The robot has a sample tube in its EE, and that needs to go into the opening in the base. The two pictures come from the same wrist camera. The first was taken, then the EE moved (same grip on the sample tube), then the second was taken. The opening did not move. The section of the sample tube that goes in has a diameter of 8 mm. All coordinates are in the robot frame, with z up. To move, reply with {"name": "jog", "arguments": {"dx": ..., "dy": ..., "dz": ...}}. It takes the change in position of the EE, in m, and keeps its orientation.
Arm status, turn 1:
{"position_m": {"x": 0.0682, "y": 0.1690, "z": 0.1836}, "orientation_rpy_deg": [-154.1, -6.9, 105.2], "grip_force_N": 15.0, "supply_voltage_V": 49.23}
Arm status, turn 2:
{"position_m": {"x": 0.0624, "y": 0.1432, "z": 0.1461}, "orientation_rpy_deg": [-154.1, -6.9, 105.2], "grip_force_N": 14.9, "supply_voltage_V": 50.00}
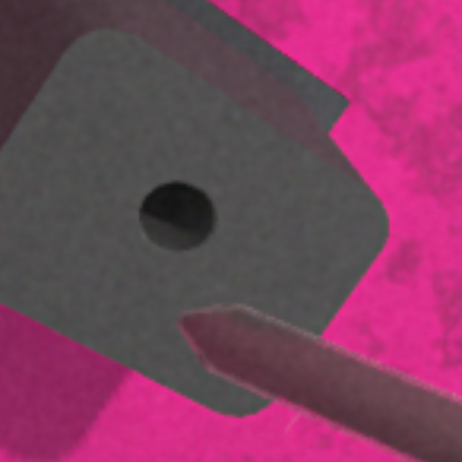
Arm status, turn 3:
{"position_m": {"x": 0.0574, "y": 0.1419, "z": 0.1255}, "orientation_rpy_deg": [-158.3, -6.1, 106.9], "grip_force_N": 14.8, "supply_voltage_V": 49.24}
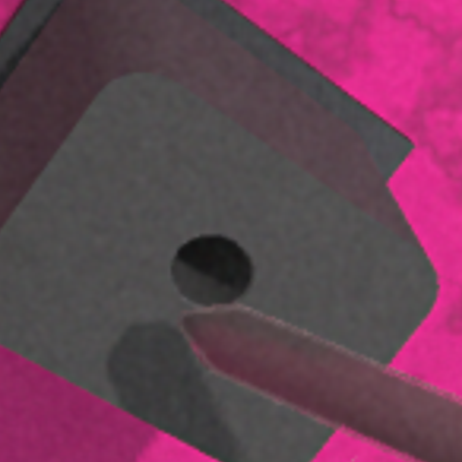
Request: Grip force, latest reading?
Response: 14.8 N
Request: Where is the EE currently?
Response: {"x": 0.0574, "y": 0.1419, "z": 0.1255}
